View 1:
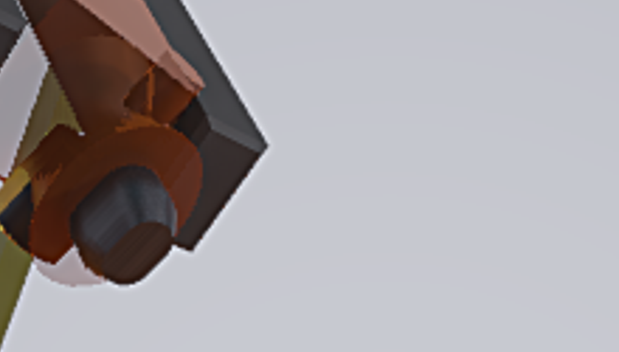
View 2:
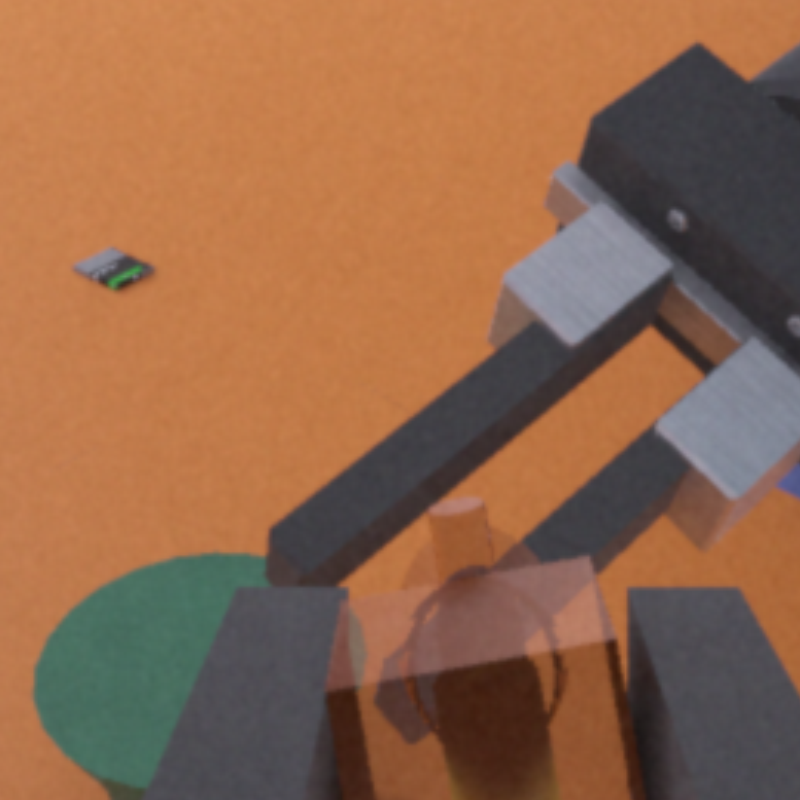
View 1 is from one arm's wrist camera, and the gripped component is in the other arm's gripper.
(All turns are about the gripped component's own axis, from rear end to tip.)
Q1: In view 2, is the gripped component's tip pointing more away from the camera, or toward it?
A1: Away

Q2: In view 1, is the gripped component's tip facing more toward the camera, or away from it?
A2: Toward

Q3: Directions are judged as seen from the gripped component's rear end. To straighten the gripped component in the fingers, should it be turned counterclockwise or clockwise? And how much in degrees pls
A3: Clockwise, 10°

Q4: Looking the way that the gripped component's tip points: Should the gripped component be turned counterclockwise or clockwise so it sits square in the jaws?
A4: Clockwise

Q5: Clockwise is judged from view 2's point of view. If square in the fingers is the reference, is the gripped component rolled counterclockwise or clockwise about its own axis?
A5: Counterclockwise

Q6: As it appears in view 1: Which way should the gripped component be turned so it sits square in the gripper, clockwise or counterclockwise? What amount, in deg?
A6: Counterclockwise, 10°
